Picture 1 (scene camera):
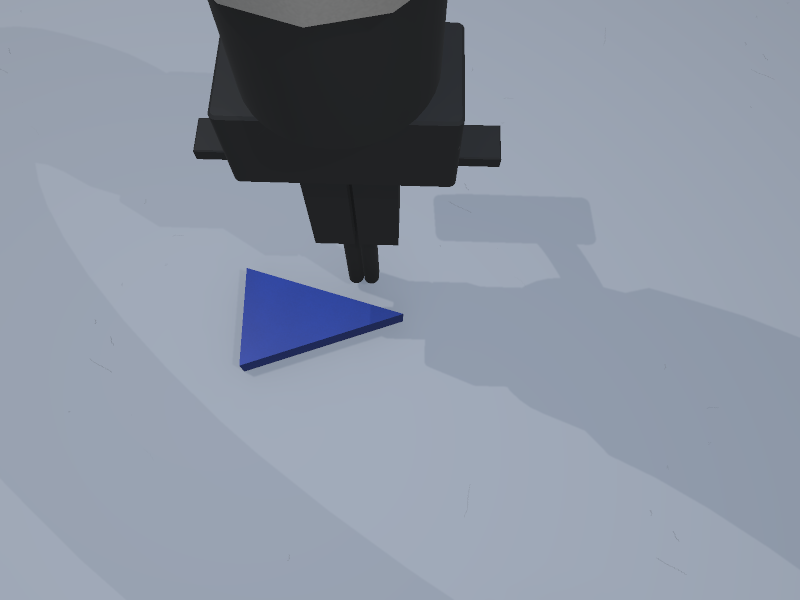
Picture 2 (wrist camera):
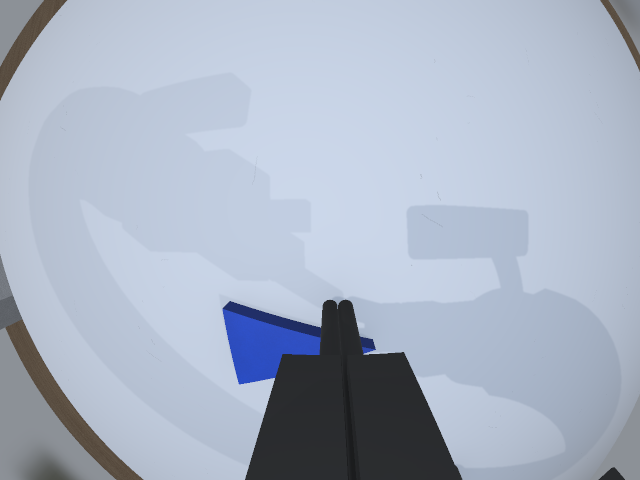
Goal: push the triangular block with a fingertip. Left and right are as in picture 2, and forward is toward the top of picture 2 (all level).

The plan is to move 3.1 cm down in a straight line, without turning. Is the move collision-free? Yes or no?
No
